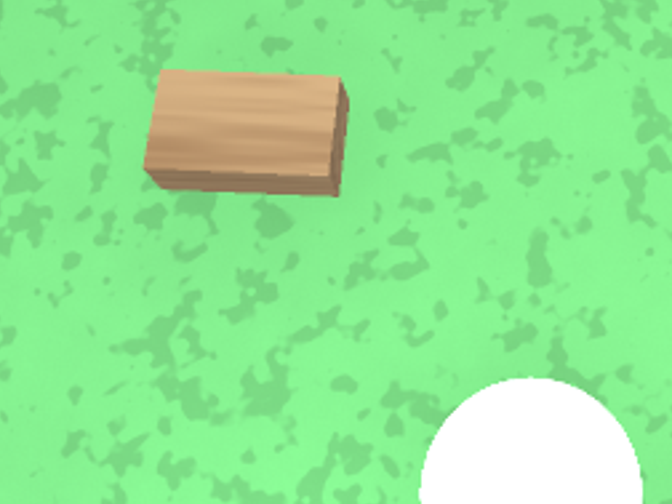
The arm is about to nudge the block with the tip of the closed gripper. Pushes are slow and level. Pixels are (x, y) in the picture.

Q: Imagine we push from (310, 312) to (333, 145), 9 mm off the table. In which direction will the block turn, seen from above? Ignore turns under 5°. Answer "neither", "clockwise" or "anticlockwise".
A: anticlockwise
